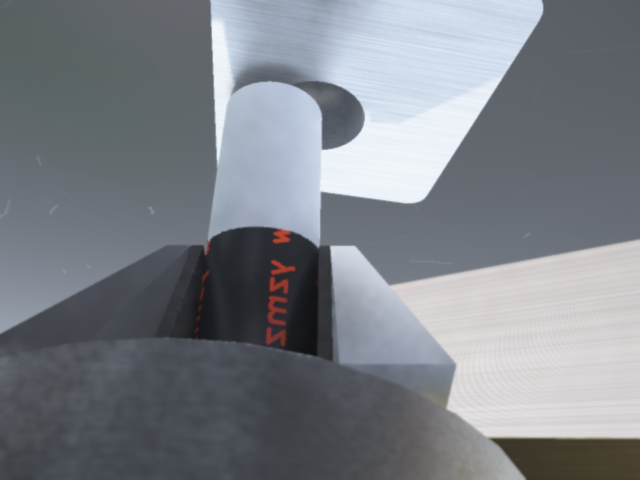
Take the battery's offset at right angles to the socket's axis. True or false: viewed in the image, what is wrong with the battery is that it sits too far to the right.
False

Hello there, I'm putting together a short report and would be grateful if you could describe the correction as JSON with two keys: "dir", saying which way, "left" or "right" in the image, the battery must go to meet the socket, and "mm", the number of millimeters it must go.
{"dir": "right", "mm": 9.4}

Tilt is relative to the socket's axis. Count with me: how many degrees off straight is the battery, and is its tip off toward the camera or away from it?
1.5 degrees, toward the camera.

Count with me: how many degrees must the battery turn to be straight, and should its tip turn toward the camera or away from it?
1.5 degrees, away from the camera.

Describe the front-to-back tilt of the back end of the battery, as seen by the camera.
Leaning away from the camera

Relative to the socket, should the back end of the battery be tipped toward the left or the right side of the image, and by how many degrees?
Toward the left side, 2.3 degrees

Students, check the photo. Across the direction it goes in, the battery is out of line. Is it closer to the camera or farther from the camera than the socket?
Closer

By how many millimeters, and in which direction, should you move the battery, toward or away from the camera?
1.4 mm away from the camera
